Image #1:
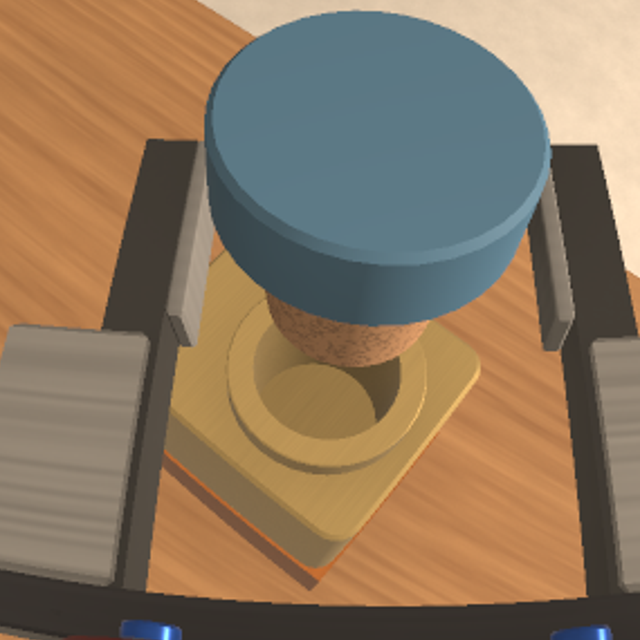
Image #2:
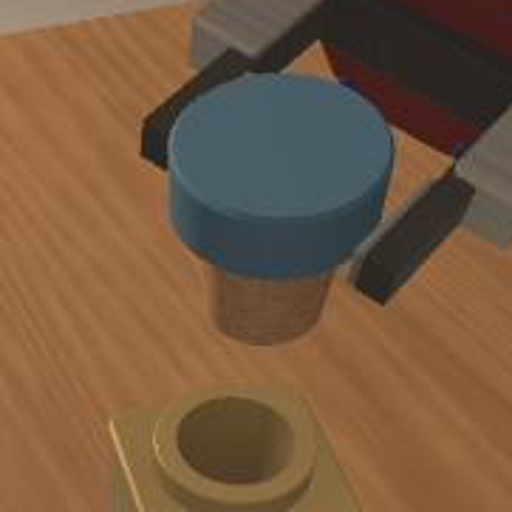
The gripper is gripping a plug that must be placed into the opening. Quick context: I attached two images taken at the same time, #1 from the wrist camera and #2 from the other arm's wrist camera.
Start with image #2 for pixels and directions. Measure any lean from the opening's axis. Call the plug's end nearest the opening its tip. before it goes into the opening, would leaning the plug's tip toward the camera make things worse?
no
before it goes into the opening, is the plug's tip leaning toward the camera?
no
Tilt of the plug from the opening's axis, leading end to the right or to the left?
Right
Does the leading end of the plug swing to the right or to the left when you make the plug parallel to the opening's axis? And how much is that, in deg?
Left, 2.4°
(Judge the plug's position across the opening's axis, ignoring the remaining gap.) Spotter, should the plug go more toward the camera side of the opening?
Yes
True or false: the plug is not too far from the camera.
False
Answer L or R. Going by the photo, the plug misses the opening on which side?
R
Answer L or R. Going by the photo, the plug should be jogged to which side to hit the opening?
L
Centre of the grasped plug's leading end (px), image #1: (349, 293)
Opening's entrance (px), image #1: (327, 368)
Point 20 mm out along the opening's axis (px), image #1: (336, 334)
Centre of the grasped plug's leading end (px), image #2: (263, 300)
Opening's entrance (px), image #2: (235, 439)
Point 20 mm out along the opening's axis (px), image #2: (245, 383)
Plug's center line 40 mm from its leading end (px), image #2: (280, 149)
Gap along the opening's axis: 4.39 cm
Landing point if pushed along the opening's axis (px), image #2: (240, 434)
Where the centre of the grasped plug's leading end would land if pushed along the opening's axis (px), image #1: (327, 379)
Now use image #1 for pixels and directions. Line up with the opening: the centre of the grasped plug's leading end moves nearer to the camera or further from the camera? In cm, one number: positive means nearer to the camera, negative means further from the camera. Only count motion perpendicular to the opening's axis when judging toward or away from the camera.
-0.23
